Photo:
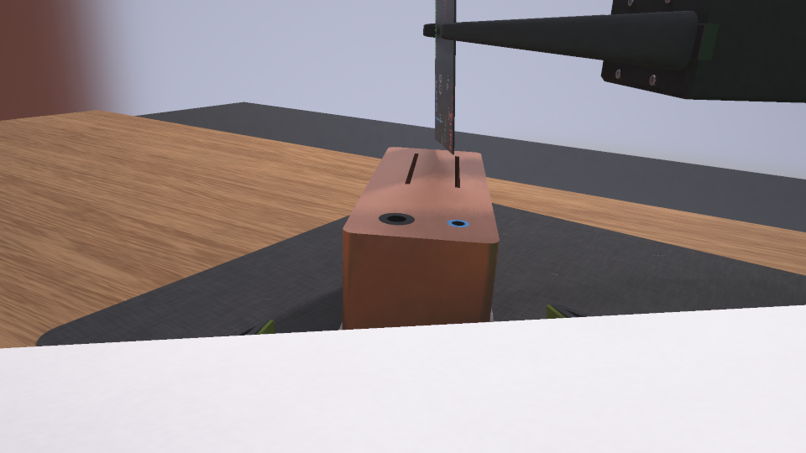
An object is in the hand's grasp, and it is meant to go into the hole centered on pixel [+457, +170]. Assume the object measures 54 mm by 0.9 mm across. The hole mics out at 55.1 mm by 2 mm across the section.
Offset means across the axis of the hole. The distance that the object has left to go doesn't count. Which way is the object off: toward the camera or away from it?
Away from the camera, 31.0 mm.
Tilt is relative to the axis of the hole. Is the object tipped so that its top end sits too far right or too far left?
left
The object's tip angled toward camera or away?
toward
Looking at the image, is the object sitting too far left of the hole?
Yes
